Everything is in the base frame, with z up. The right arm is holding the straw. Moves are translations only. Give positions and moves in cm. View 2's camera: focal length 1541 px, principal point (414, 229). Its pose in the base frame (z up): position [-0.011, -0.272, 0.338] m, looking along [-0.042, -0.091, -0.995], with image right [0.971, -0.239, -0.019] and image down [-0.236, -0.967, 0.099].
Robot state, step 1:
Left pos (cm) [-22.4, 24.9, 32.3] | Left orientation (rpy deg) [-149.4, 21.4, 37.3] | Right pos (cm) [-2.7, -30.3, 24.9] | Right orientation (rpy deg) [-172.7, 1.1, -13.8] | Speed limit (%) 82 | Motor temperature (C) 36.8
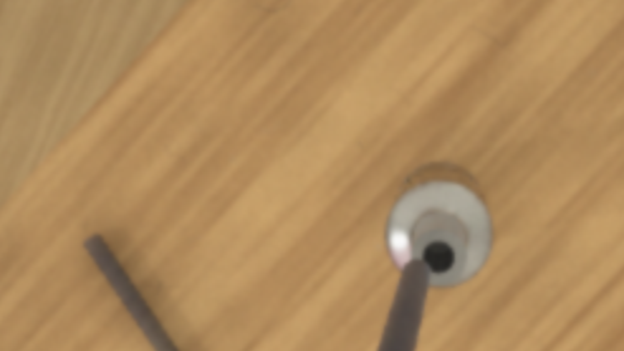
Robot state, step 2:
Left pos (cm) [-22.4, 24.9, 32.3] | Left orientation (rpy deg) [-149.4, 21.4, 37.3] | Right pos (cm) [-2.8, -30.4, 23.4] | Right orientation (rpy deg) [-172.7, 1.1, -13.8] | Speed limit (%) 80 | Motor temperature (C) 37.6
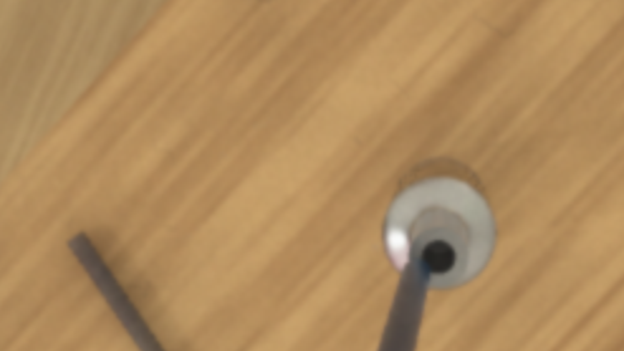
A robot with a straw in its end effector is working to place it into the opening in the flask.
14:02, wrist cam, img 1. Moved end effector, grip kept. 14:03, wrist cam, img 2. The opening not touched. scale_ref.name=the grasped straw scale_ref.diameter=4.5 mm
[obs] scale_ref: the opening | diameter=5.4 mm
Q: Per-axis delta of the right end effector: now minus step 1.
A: [-0.1, -0.1, -1.5]

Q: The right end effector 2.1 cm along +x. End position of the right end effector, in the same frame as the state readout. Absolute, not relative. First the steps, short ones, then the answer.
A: Now at [-2.8, -30.4, 23.4]
Move by [2.1, 0.0, 0.0]
x: -2.8 + 2.1 = -0.7
y: -30.4 + 0.0 = -30.4
z: 23.4 + 0.0 = 23.4
Answer: [-0.7, -30.4, 23.4]

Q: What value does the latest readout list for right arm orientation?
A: [-172.7, 1.1, -13.8]
